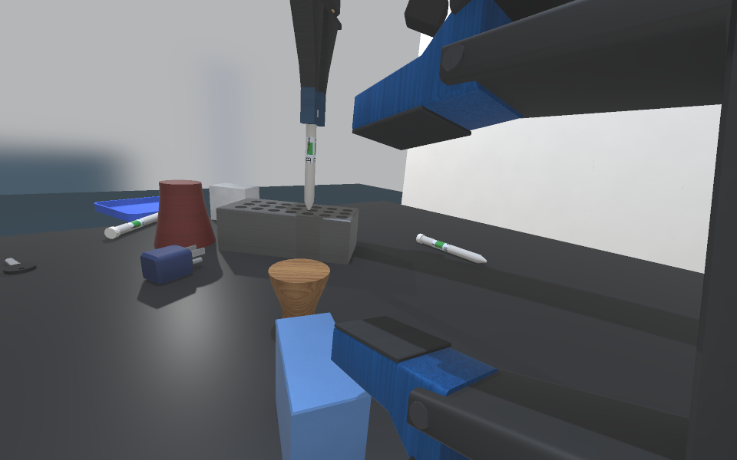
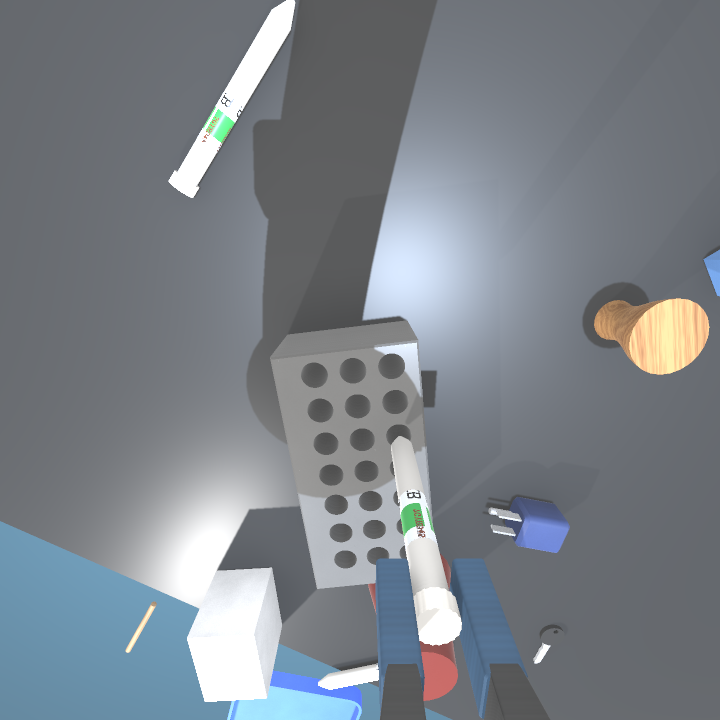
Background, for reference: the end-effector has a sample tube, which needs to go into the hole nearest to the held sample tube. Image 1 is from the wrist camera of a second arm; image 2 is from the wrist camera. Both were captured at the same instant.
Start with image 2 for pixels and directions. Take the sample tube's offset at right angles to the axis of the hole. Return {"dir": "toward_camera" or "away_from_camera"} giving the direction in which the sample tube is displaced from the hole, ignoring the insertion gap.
{"dir": "toward_camera"}
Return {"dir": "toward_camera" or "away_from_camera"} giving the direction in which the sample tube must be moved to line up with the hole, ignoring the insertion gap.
{"dir": "away_from_camera"}
